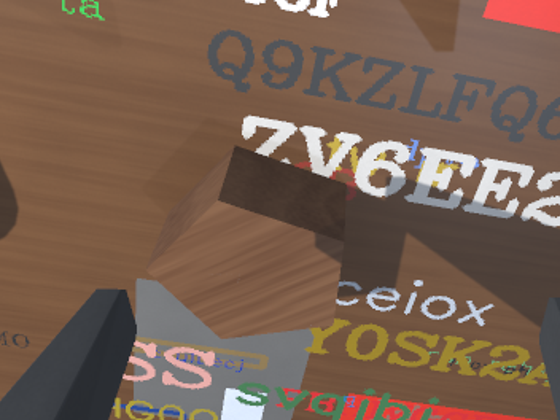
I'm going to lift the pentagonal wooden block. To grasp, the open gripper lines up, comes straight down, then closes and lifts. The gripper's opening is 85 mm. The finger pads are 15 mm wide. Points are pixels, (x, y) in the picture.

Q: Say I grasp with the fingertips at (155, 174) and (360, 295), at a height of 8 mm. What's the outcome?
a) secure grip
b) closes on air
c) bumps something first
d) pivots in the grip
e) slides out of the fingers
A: a
